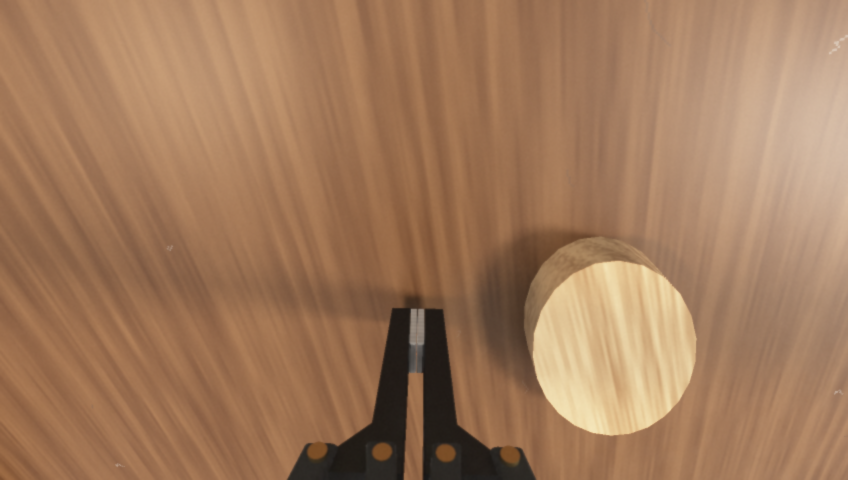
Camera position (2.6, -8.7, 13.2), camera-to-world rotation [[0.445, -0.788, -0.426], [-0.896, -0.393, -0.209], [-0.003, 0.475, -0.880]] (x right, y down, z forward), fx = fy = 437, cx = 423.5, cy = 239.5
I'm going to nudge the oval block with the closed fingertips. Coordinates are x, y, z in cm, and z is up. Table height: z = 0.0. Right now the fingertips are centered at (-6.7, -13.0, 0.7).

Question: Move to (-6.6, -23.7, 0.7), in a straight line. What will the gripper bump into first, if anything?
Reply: The oval block

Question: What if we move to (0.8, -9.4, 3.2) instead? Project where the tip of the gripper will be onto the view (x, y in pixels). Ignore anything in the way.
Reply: (418, 102)

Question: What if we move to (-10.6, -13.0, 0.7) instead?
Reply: (374, 392)

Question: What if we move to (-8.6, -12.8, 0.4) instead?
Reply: (393, 350)

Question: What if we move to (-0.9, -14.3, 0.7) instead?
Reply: (535, 208)
